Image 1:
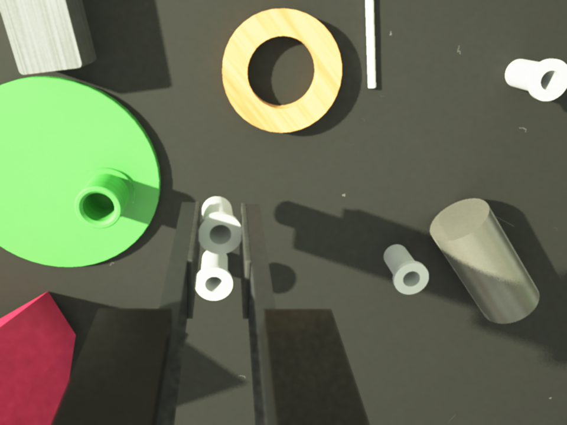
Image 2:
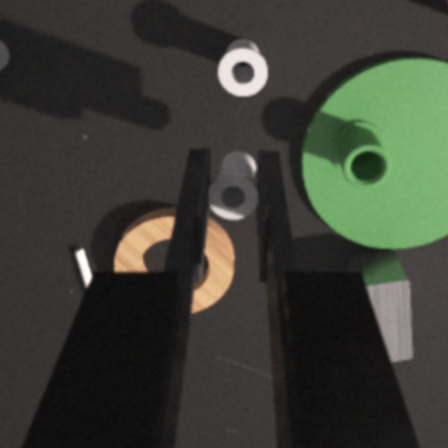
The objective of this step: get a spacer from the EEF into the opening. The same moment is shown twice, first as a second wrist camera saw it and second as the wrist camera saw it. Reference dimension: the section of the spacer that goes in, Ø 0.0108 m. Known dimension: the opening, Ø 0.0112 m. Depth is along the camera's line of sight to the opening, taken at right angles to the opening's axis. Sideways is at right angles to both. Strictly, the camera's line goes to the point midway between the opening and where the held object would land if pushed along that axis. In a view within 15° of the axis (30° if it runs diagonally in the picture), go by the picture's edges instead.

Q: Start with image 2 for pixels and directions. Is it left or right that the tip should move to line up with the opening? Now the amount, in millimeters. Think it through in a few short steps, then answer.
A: Tip at [238, 167], opening at [367, 167]
Gap along the axis ≈ 0.5 mm
Pushed straight in, it lands at [238, 166]
Its miss has a component of 125.1 px left
Scale that way ≈ 3.05 px/mm
Offset = 125.1 / 3.05 = 41.0 mm
Answer: right, 41.0 mm

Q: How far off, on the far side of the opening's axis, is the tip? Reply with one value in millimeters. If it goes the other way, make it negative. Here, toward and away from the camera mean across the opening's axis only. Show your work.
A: Image 2: tip at [238, 167], opening at [367, 167]
Image 1: tip at [217, 210], opening at [97, 208]
Let g be the gap along the axis, d the offset away from image 2's camera, and s the offset to the right in image 2
s ≈ -41.0 mm
In image 2 it looks -17.4 mm out along the axis: 0.46 g + 0.86 d + 0.2 s = -17.4
In image 1 it looks -20.5 mm out along the axis: 0.43 g - 0.61 d + 0.67 s = -20.5
Solving: g = 0.6 mm, d = -11.0 mm
Answer: -11.0

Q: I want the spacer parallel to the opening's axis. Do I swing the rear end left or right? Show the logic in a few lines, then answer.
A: Tip at [238, 167]
20 mm back along its center line: [233, 195]
If it were straight, that would be at [238, 195]
The difference has a component of 4.4 px left
At about 3.44 px/mm, that's 4.4 / 3.44 = 1.3 mm
Its rear end leans asin(1.3 / 20) = 4° that way, so its tip points right
Answer: right

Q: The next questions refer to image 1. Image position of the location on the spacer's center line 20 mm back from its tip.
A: [220, 233]

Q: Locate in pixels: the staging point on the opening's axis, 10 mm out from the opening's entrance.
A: [91, 219]

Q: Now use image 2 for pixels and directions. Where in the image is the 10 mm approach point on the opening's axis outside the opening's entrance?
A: [373, 180]

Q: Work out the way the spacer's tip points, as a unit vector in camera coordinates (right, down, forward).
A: [-0.03, -0.40, 0.92]

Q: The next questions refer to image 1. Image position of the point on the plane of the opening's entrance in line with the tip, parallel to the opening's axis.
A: [217, 209]
